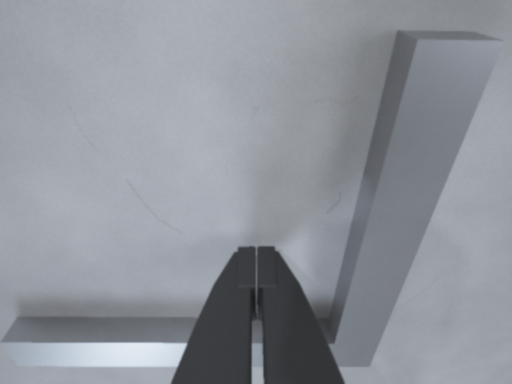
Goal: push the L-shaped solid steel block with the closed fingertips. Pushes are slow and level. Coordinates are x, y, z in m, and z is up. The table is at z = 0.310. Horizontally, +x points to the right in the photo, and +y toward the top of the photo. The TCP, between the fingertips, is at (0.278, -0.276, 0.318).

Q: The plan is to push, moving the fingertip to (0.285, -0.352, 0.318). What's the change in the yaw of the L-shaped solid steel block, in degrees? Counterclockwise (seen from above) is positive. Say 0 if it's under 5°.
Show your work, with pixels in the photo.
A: The push goes from (256, 263) to (269, 368).
In the photo, it goes mostly down.
The center of mass is at (262, 301).
The push's line passes through the center of mass.
Pushing down, through the center of mass, slides it with almost no turn.
Answer: 0

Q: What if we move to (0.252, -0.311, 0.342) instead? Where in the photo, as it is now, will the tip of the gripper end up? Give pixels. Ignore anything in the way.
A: (184, 379)

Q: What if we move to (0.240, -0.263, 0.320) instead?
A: (145, 240)
